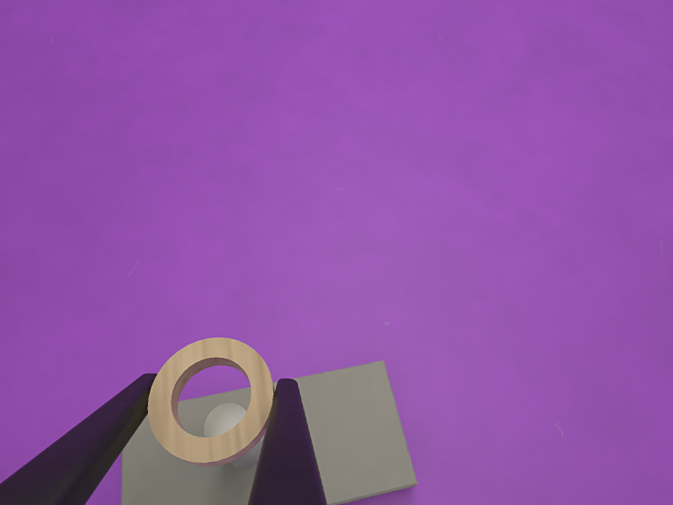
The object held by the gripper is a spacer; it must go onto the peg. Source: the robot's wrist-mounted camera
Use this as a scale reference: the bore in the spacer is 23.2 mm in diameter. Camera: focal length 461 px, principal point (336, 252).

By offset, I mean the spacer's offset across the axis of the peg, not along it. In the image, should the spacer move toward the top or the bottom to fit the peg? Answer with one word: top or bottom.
bottom
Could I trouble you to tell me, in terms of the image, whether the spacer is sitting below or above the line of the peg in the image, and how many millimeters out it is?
Above, 1.9 mm
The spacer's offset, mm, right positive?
0.8 mm
